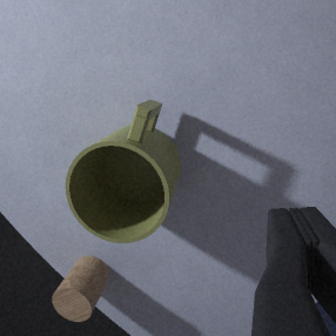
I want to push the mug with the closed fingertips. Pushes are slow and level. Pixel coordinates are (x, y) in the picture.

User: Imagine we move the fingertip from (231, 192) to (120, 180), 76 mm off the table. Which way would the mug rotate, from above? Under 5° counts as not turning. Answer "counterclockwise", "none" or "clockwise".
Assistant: none
